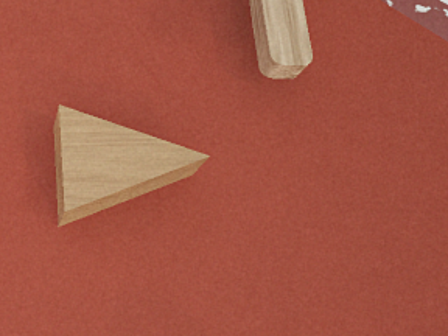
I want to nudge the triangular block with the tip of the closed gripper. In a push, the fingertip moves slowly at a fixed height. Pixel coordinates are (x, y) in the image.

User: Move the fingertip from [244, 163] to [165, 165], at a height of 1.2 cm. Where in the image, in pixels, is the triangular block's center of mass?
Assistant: [106, 166]

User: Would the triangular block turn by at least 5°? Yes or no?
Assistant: No
